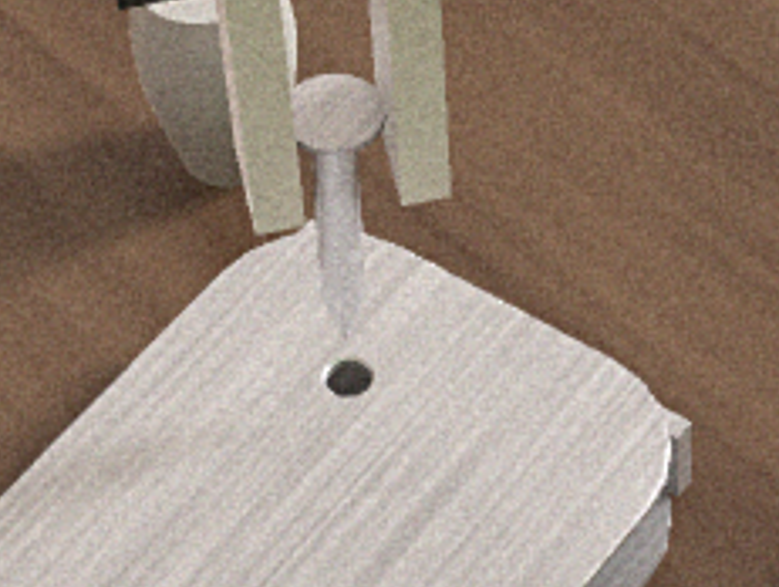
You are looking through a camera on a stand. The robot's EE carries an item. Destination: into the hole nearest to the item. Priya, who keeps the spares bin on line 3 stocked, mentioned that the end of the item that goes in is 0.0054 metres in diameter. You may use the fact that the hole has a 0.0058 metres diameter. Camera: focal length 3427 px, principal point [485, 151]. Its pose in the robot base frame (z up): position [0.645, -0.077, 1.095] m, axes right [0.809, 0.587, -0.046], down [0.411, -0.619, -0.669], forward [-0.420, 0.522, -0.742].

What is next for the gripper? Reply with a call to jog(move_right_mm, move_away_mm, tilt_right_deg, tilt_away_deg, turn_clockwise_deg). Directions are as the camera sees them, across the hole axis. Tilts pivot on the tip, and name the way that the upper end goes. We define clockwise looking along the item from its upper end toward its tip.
jog(-0.1, 1.9, -3, 0, 0)
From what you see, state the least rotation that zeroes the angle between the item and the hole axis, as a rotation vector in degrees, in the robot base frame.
[2, -2, 0]
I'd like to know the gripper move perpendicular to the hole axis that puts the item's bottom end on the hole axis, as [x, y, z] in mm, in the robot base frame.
[-1.4, 1.3, 0.0]
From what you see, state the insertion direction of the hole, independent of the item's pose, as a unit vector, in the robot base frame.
[0.00, 0.00, -1.00]
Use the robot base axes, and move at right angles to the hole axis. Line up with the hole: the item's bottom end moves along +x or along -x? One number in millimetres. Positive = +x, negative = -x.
-1
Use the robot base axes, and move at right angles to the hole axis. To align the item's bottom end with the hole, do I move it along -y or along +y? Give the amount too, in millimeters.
+y, 1 mm
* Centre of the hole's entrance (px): [348, 376]
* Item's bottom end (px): [344, 336]
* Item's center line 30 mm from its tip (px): [336, 170]
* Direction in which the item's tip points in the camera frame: [0.00, 0.68, 0.74]
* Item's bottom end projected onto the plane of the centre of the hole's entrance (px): [350, 388]
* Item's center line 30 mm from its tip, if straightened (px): [324, 172]
